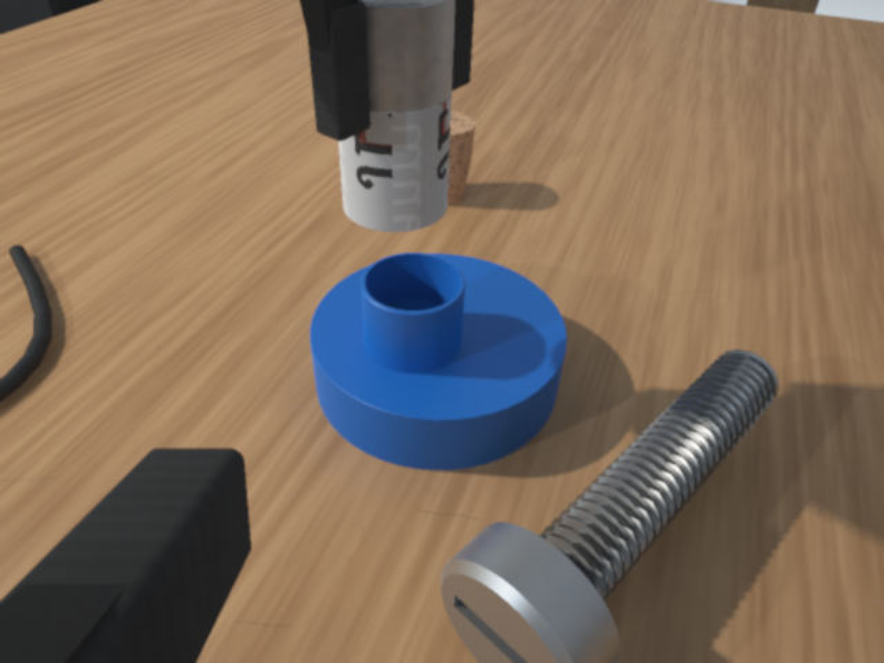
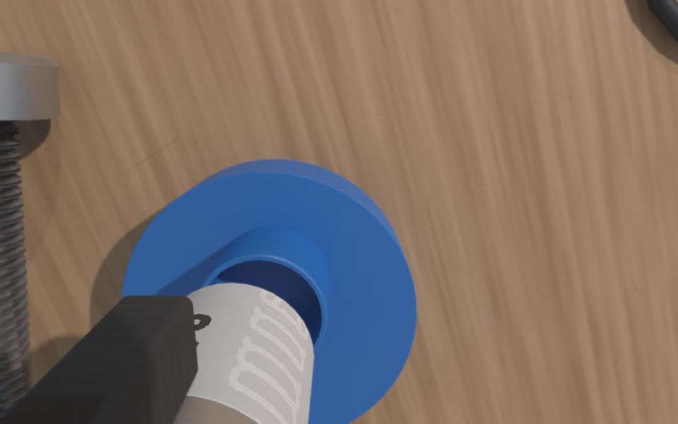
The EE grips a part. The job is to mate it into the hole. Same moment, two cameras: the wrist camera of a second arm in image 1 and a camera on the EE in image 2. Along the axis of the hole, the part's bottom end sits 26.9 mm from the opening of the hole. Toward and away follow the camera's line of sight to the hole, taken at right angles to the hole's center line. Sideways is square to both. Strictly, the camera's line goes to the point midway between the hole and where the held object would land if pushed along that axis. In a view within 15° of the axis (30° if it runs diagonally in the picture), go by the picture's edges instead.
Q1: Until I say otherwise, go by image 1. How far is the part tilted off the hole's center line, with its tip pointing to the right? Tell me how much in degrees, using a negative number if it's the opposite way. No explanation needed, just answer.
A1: 0

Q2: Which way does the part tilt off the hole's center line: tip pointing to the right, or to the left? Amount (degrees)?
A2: 0°

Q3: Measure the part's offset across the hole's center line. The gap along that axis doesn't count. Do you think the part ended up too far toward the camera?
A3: Yes

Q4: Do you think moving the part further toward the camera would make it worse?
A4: Yes
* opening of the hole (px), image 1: (413, 280)
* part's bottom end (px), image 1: (395, 205)
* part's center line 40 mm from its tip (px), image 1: (392, 39)
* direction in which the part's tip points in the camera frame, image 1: [-0.03, 0.76, 0.65]
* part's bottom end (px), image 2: (235, 355)
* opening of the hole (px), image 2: (260, 317)
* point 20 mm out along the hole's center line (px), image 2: (244, 367)
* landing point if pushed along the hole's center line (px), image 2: (260, 289)
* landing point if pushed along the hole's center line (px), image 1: (397, 291)
